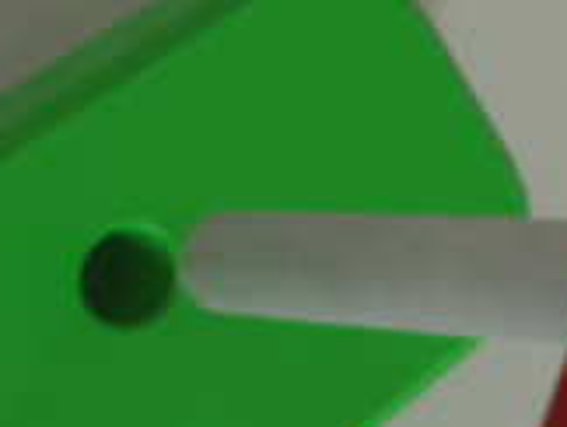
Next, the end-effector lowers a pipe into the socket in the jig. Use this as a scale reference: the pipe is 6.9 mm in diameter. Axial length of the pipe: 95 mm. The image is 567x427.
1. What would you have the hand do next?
Tilt the pipe's tail end 4° up in the image, pivoting on its leading end. Move the pipe 1 mm closer to the camera. Then guide it straight in.
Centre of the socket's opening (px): (130, 276)
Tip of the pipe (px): (227, 261)
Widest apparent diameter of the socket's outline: 100 px
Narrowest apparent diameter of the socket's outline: 93 px
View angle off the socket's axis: 21°
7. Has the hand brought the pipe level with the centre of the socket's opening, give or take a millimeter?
No
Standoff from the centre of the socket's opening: 15 mm
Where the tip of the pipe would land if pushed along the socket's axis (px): (141, 268)
